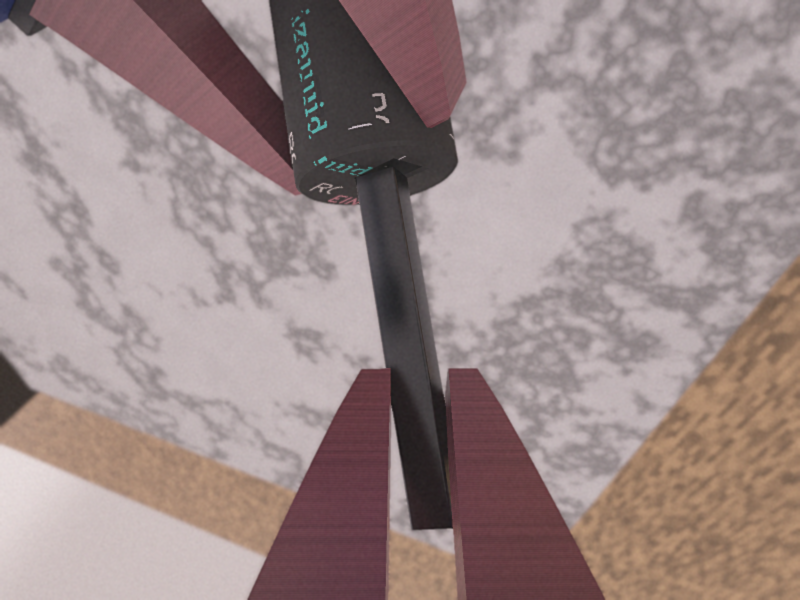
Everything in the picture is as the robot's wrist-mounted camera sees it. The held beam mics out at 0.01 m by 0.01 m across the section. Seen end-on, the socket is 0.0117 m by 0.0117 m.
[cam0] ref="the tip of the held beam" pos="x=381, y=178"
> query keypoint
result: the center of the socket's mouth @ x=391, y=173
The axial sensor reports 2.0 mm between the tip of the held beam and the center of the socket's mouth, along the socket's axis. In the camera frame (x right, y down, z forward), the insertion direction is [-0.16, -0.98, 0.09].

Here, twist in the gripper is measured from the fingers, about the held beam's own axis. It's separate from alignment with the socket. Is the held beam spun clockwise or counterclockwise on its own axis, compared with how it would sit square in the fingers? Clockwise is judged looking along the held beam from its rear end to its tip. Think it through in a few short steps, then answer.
Across its tip, its midline runs from x=362, y=183 to x=401, y=172
Square in the fingers, that would run from x=361, y=181 to x=402, y=174
So it's rolled about 19° counterclockwise
Final answer: counterclockwise

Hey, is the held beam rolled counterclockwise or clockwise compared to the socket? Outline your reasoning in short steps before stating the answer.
Across its tip, its midline runs from x=362, y=183 to x=401, y=172
Matched to the socket, that would run from x=367, y=185 to x=397, y=170
So it's rolled about 21° clockwise
Final answer: clockwise

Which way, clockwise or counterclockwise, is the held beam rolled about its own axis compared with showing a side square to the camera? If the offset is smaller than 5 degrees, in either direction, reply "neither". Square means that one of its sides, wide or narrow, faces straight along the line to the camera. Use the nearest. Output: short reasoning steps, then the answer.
Across its tip, its midline runs from x=362, y=183 to x=401, y=172
Square to the camera, that would run from x=361, y=181 to x=402, y=174
So it's rolled about 19° counterclockwise
Final answer: counterclockwise

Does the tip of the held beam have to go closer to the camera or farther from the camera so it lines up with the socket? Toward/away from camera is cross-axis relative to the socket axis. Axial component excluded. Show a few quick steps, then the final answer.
Tip at x=381, y=178, socket at x=391, y=173
Gap along the axis ≈ 2.0 mm
Pushed straight in, it lands at x=380, y=170
Its miss has a component of 5.0 px closer to the camera
Scale that way ≈ 1.47 px/mm
Offset = 5.0 / 1.47 = 3.4 mm
Final answer: farther
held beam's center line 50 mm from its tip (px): x=416, y=386
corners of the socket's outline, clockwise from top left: x=358, y=177, x=393, y=160, x=424, y=169, x=389, y=184
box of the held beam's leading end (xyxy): [354, 166, 407, 188]
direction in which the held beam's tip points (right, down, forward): [-0.16, -0.98, 0.09]
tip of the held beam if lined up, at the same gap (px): x=392, y=181
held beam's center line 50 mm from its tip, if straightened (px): x=416, y=386
